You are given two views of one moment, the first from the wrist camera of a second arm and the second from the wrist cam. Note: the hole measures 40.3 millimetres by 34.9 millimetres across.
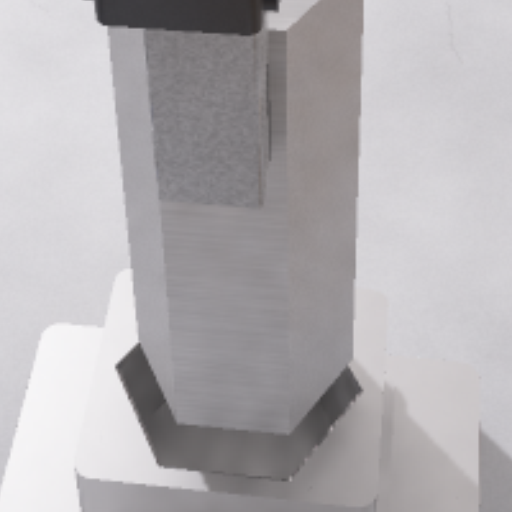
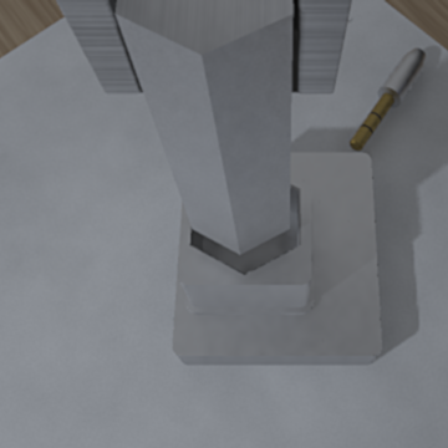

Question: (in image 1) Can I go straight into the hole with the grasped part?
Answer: Yes. It's lined up and straight, so slide it straight in.
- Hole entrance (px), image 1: (237, 378)
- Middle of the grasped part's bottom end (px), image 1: (244, 348)
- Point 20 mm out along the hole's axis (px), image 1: (235, 302)
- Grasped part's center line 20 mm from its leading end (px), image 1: (241, 269)
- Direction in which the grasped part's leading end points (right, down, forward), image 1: [0.05, 0.79, 0.61]
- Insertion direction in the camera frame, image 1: [0.04, 0.79, 0.61]
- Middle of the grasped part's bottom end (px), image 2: (241, 203)
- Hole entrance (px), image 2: (246, 216)
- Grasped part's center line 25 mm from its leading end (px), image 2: (235, 160)
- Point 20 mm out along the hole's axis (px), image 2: (241, 185)
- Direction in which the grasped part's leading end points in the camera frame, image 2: [0.00, 0.32, 0.95]
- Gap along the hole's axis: 6.8 mm
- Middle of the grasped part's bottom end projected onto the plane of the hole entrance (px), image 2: (243, 213)
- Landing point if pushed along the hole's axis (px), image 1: (245, 374)

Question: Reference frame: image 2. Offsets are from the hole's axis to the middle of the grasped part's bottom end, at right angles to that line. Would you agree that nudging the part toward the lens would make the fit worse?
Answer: No

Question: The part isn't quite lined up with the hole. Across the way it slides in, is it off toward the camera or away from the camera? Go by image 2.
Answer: away
